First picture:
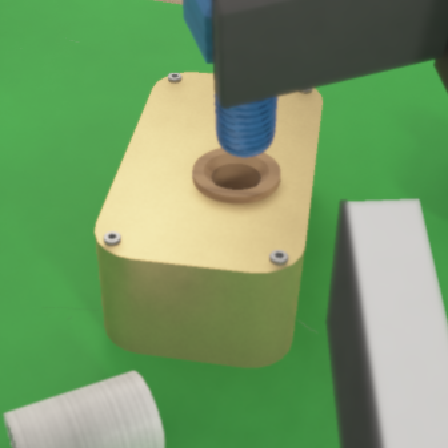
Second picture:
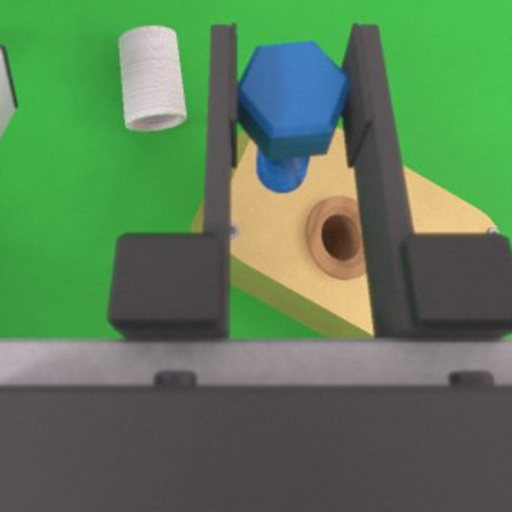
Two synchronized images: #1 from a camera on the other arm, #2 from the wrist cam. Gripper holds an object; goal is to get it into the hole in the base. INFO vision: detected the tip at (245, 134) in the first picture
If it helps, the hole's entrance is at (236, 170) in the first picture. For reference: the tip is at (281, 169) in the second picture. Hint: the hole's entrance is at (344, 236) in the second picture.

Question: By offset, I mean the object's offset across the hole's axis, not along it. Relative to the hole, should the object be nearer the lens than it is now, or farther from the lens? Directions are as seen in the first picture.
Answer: Farther
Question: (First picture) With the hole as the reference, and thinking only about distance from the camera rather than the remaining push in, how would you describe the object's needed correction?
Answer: Further from the camera
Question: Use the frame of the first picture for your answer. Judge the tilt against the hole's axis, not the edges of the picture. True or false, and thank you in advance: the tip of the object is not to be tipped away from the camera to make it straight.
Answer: True
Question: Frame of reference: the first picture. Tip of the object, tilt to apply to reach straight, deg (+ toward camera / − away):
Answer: 20°
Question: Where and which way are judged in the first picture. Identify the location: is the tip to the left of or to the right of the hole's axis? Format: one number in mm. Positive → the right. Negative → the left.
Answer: +1.5
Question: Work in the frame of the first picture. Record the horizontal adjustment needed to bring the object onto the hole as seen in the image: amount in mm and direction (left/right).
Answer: 1.5 mm left
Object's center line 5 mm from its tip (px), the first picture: (245, 118)
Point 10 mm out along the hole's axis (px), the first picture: (238, 136)
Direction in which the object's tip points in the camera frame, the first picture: [0.08, 0.42, 0.90]
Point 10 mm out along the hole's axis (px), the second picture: (361, 231)
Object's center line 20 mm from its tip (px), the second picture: (286, 132)
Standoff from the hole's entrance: 31.0 mm
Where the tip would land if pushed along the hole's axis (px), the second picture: (239, 195)
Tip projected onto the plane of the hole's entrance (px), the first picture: (238, 253)
